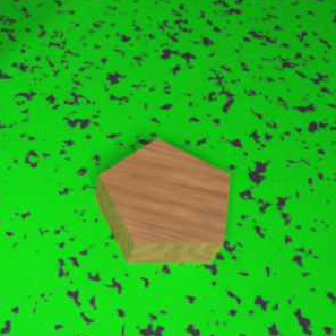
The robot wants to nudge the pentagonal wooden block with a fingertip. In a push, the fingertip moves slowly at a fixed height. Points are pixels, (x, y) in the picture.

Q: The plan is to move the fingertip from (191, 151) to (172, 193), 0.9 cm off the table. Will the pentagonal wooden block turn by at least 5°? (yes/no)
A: no
